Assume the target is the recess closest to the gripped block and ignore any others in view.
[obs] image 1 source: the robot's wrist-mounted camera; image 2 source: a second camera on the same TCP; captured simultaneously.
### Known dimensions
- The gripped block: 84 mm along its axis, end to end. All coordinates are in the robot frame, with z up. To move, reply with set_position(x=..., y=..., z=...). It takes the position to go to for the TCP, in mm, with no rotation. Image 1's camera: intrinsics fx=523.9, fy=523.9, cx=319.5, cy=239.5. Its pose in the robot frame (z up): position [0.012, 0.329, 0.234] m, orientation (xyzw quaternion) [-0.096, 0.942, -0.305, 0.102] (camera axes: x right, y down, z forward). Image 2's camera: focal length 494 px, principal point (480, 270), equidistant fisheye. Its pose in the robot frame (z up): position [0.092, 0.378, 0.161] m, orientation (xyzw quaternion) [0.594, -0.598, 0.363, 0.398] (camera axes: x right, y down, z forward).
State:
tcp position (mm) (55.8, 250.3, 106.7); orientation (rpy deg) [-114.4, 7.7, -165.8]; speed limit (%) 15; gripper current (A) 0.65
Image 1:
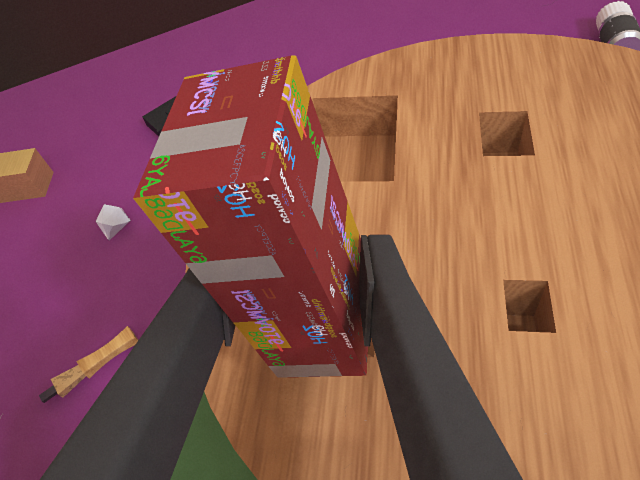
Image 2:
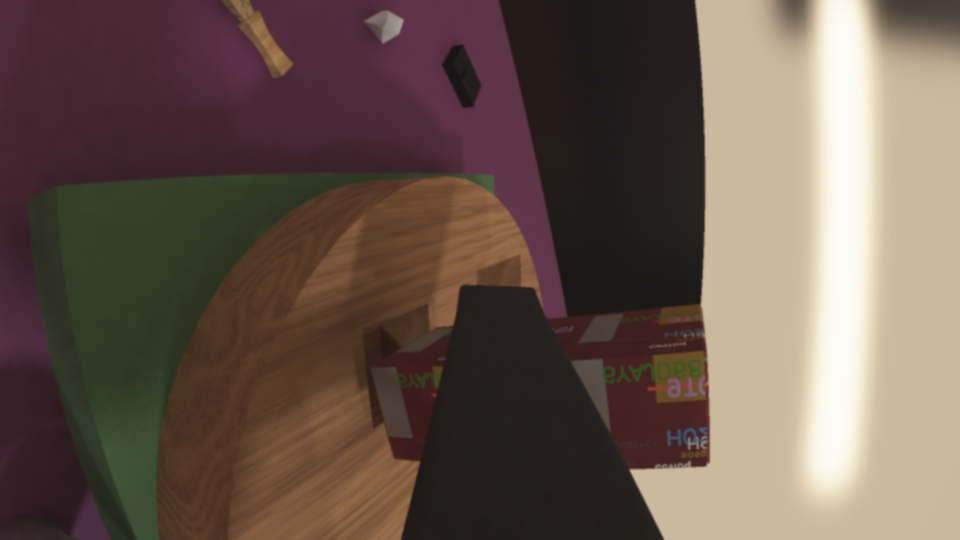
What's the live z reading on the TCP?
106.7
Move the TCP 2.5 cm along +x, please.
set_position(x=80.8, y=250.3, z=106.7)
